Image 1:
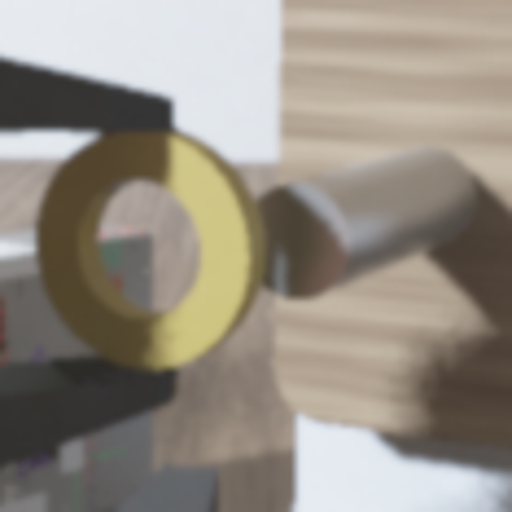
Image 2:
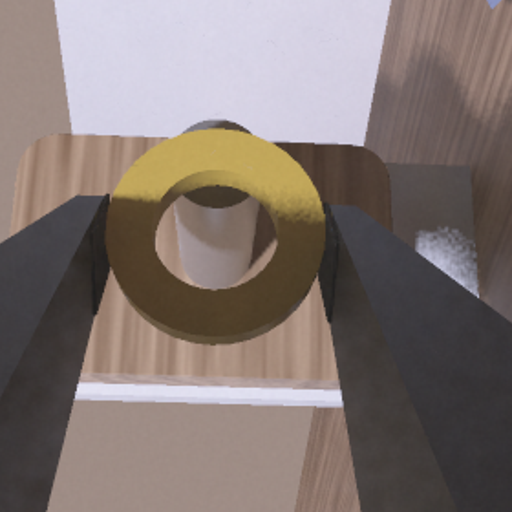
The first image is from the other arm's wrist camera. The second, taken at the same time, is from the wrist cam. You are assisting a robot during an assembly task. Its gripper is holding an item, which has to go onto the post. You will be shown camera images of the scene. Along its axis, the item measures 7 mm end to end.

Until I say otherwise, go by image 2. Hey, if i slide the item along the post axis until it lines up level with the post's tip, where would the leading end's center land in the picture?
(216, 257)
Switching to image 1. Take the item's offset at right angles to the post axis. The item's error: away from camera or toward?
Away from the camera.
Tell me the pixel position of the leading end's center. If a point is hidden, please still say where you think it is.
(159, 245)
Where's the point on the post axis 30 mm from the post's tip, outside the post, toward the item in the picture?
(208, 272)
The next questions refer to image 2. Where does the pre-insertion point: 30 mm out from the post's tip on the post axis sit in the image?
(217, 88)
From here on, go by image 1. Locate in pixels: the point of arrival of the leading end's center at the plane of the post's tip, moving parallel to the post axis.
(188, 236)
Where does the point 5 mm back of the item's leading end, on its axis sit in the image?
(144, 249)
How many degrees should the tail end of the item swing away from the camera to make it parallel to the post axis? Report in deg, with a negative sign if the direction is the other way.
+2
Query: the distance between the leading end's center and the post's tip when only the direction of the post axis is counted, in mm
9.9 mm
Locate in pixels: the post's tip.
(295, 242)
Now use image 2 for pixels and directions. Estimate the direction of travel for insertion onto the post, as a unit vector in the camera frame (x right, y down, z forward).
[-0.04, 0.32, 0.95]
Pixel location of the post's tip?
(216, 163)
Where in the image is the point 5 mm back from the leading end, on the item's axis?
(215, 231)
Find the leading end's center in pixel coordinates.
(216, 241)
